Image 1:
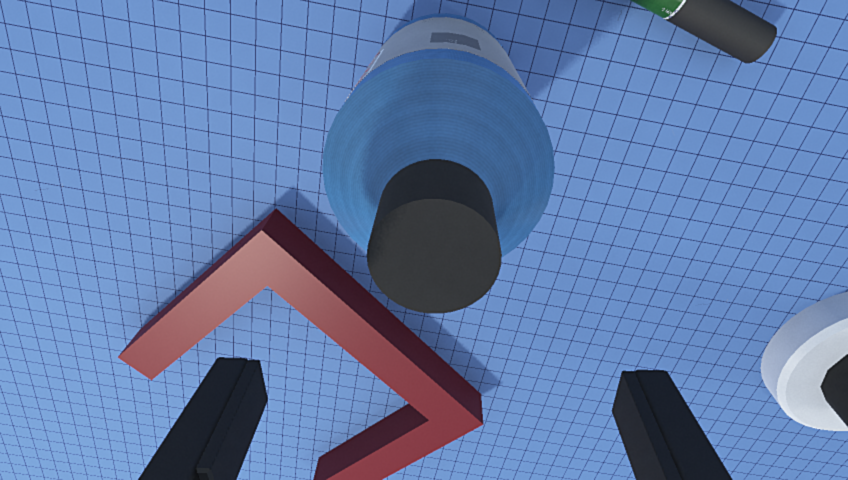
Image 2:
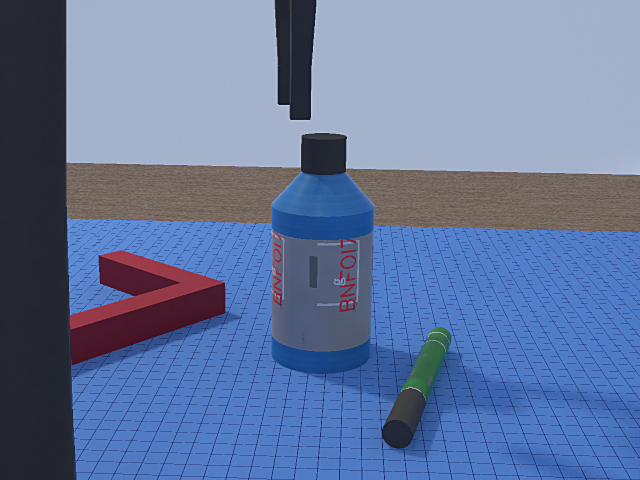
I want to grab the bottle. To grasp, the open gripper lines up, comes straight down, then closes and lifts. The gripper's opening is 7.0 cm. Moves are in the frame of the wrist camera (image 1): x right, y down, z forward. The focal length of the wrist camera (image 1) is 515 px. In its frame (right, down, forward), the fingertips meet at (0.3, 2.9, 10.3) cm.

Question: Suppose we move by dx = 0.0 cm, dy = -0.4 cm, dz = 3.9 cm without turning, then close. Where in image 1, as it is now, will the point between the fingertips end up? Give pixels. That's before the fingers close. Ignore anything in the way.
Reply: (435, 329)

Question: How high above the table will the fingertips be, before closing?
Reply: 12.3 cm

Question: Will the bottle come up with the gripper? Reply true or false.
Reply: false
